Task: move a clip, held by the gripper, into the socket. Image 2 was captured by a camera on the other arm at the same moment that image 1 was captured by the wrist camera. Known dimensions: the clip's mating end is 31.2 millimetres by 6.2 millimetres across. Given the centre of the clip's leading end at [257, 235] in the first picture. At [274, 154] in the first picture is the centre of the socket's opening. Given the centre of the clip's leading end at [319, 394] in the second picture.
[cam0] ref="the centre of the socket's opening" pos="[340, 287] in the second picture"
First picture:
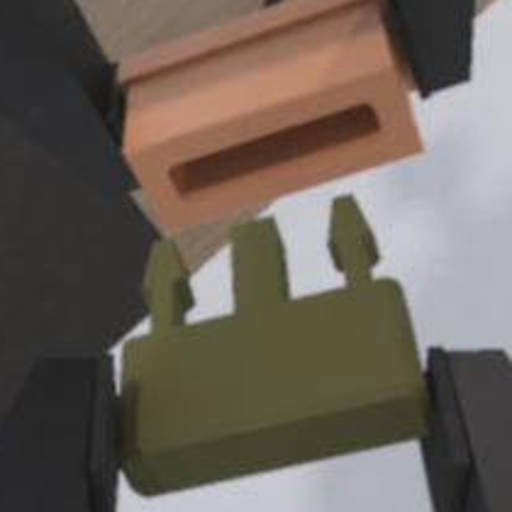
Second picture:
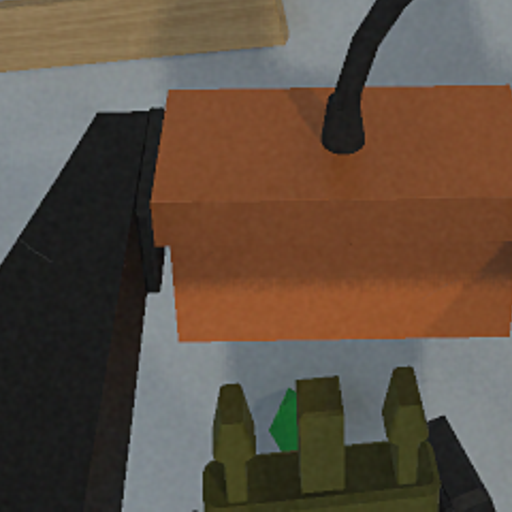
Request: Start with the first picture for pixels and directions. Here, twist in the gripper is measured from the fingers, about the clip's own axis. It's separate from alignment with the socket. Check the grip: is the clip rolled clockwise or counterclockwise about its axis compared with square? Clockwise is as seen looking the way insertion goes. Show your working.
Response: Across its leading end, its midline runs from [158, 259] to [358, 209]
Square in the fingers, that would run from [153, 237] to [361, 232]
So it's rolled about 16° counterclockwise
Final answer: Counterclockwise
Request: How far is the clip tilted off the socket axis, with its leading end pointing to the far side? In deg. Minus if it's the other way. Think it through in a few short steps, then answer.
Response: Leading end at [257, 235]
30 mm back along its center line: [270, 404]
If it were straight, that would be at [268, 405]
The difference has a component of 0.5 px to the near side
At about 6.07 px/mm, that's 0.5 / 6.07 = 0.1 mm
Its tail end leans asin(0.1 / 30) = 0° that way
Final answer: 0
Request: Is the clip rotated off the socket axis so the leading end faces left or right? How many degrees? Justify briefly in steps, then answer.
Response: Leading end at [257, 235]
30 mm back along its center line: [270, 404]
If it were straight, that would be at [268, 405]
The difference has a component of 2.8 px right
At about 8.78 px/mm, that's 2.8 / 8.78 = 0.3 mm
Its tail end leans asin(0.3 / 30) = 1° that way, so its leading end points left
Final answer: 1 degree left
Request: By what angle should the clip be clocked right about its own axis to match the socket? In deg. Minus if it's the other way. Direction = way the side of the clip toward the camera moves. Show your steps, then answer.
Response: Across its leading end, its midline runs from [158, 259] to [358, 209]
Matched to the socket, that would run from [162, 265] to [356, 203]
So it's rolled about 5° right
Final answer: -5
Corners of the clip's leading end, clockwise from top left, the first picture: [151, 243], [353, 192], [363, 227], [166, 275]
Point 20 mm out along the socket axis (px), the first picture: [282, 241]
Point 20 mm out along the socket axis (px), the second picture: [339, 385]
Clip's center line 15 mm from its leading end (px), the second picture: [320, 461]
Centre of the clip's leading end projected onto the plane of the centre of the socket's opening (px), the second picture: [319, 298]
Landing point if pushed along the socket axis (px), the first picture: [252, 150]
